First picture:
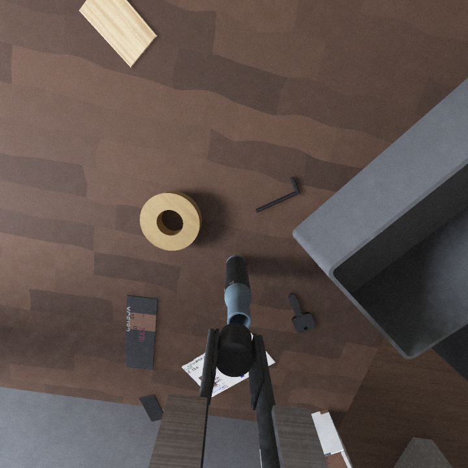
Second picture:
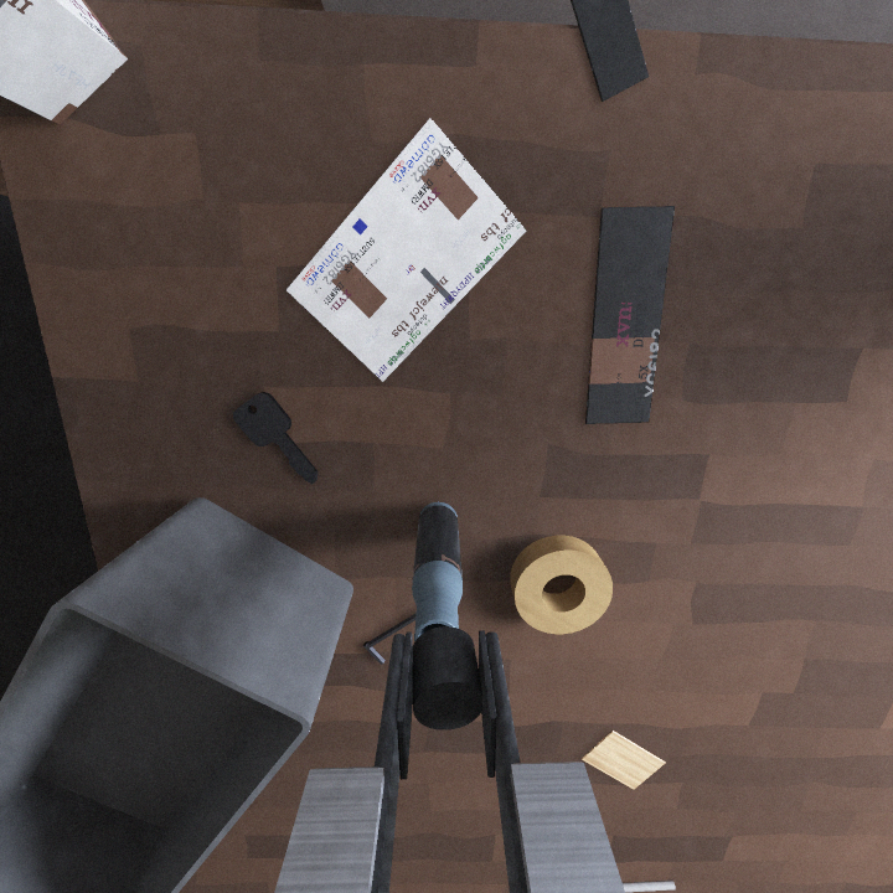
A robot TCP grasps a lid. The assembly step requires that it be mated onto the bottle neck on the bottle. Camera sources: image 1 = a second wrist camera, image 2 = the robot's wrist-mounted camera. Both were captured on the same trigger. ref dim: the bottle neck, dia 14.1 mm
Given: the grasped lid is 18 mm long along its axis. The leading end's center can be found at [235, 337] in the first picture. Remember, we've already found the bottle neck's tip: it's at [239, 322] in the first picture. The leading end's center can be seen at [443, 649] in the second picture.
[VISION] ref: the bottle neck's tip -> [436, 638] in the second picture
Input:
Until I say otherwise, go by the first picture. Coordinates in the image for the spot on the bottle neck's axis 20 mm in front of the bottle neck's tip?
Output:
[240, 348]
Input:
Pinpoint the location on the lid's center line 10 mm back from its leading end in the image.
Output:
[234, 349]
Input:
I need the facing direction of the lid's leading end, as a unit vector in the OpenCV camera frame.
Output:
[0.04, -0.17, 0.98]
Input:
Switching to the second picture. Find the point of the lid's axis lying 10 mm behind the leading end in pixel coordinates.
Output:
[446, 679]
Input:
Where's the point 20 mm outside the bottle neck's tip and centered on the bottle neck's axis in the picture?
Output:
[436, 692]
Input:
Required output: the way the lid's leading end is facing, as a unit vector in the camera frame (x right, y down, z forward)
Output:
[-0.10, -0.41, 0.91]
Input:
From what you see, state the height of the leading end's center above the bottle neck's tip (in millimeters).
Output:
8.4
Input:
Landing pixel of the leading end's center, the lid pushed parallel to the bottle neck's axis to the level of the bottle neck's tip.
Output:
[442, 628]
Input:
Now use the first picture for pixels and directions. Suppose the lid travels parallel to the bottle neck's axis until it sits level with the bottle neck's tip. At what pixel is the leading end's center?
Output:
[234, 327]
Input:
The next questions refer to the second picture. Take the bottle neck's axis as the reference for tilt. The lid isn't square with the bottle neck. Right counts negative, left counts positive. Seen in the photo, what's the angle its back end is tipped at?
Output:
-4.6°
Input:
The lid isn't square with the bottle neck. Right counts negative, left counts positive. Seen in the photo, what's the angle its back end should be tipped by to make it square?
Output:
4.6°
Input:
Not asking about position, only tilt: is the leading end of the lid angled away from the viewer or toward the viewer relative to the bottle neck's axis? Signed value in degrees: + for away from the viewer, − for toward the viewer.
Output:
-6.7
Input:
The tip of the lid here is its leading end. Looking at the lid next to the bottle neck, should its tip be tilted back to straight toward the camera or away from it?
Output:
Its tip should be tilted back away from the camera.
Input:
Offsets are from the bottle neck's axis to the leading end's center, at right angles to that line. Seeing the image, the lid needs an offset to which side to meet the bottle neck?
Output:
The left
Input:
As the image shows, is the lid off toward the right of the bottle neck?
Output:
Yes
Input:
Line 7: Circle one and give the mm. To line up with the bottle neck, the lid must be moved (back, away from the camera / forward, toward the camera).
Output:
Back, away from the camera, 3.8 mm
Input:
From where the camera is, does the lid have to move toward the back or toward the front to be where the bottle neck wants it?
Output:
back
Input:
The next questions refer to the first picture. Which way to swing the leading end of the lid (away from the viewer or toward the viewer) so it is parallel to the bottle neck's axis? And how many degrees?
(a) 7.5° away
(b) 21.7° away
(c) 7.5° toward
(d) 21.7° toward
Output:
c
